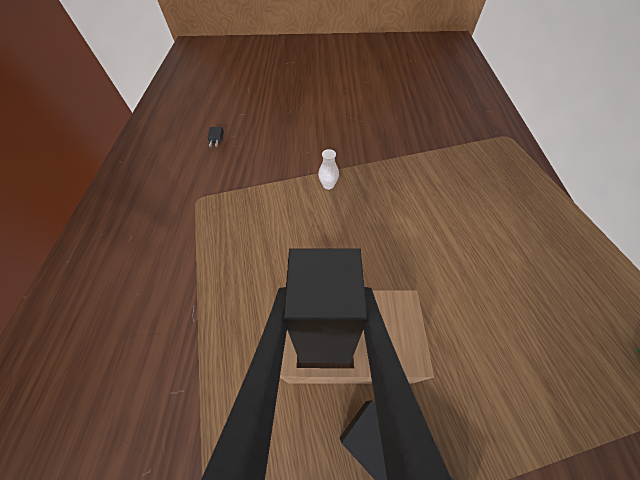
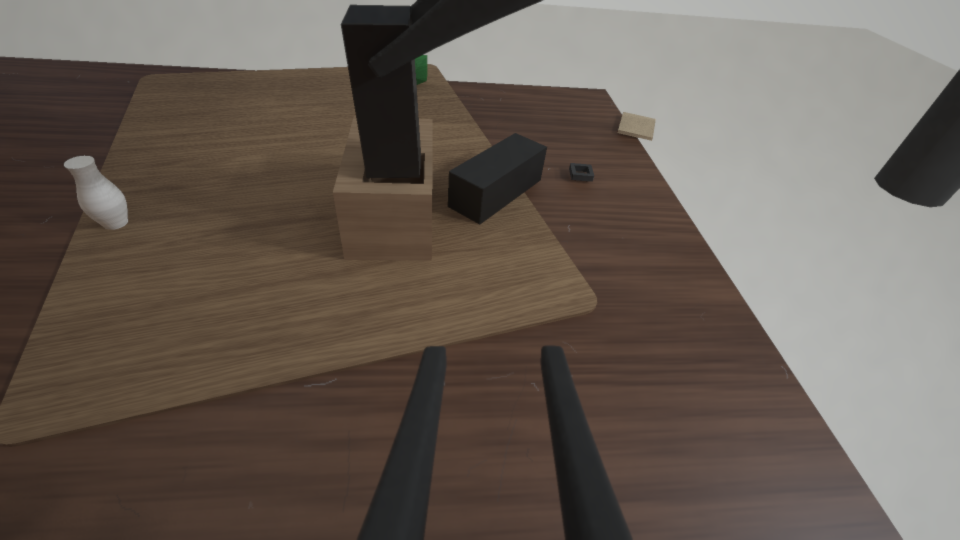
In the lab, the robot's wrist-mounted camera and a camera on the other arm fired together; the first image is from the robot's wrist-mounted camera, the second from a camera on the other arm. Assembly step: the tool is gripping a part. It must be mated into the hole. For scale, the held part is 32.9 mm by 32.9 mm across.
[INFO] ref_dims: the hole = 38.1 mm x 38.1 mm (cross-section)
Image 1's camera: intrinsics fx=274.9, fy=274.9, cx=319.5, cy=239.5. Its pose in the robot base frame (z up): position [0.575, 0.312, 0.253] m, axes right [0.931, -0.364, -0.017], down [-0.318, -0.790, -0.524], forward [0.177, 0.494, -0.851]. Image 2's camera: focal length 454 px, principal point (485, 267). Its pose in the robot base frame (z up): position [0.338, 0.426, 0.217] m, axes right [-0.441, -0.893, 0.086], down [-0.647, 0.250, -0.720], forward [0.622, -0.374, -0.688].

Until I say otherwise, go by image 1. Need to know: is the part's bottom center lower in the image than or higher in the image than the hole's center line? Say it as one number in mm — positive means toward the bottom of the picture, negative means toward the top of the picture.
0.0
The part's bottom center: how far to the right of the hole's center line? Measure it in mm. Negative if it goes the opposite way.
-0.1
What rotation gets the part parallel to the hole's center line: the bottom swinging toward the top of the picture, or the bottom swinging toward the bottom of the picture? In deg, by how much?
up, 2.8°
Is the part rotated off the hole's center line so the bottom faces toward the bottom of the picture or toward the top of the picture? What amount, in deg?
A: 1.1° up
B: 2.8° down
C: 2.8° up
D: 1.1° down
B
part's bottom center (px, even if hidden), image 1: (325, 337)
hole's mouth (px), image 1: (325, 338)
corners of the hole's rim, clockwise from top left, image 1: (299, 311), (351, 311), (354, 368), (296, 368)
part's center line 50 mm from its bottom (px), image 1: (325, 312)
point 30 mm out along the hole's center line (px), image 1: (325, 327)
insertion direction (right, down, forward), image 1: [0.02, 0.52, 0.85]
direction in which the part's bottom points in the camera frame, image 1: [0.02, 0.57, 0.82]
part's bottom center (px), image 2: (394, 164)
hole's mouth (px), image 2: (395, 166)
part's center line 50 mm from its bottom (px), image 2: (386, 87)
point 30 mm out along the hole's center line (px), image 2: (392, 123)
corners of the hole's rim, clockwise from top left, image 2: (368, 151), (424, 153), (424, 184), (361, 182)
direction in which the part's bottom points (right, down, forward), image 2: [-0.04, 0.72, 0.69]
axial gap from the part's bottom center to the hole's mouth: 1.9 mm
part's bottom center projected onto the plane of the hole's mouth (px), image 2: (395, 167)
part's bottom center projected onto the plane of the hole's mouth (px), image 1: (325, 338)
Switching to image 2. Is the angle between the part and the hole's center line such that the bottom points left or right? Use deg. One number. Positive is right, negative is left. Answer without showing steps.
2.8
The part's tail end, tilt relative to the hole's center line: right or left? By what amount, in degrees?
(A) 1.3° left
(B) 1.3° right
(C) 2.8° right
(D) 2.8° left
D
